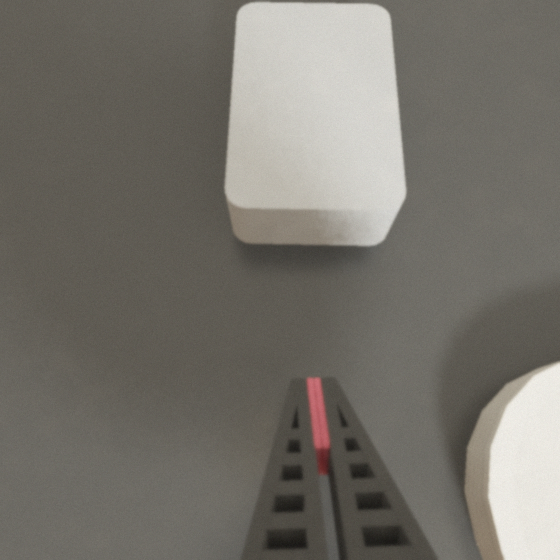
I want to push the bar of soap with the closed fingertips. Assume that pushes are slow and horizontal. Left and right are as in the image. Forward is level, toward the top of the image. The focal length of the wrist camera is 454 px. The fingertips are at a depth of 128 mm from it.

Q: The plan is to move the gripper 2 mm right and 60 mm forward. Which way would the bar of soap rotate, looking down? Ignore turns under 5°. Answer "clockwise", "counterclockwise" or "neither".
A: neither

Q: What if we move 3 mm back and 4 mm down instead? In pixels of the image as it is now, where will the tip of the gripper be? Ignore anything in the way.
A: [312, 403]

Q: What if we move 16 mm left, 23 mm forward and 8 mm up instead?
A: [255, 304]
